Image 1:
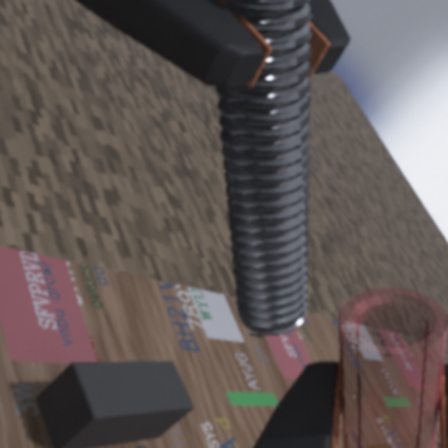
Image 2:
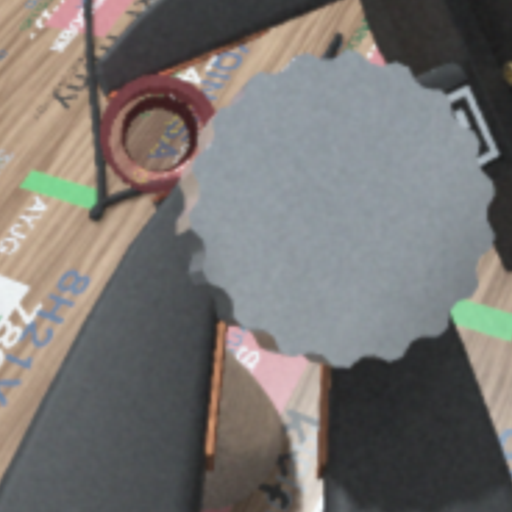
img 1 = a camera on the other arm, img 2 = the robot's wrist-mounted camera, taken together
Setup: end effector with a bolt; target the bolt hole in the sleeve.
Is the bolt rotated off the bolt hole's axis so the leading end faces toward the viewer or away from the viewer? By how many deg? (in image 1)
8° away
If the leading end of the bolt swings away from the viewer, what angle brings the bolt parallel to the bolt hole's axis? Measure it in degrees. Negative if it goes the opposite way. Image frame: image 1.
-8
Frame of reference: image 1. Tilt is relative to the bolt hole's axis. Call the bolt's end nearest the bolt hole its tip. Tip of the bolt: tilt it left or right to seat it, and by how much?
Right by 4°
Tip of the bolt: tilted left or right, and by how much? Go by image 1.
Left by 4°
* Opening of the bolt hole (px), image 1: (393, 318)
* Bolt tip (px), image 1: (273, 312)
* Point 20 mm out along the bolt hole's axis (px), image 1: (396, 216)
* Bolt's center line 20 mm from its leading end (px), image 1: (269, 219)
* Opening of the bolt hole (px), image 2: (160, 133)
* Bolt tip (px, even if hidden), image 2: (218, 249)
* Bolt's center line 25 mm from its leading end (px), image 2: (246, 238)
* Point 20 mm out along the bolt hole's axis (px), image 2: (162, 129)
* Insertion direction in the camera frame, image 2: [-0.14, 0.07, 0.99]
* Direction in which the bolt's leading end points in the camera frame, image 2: [-0.22, 0.20, 0.95]
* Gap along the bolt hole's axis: 1.0 mm
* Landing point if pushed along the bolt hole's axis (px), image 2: (217, 248)
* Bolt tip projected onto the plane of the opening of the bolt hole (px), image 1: (273, 317)
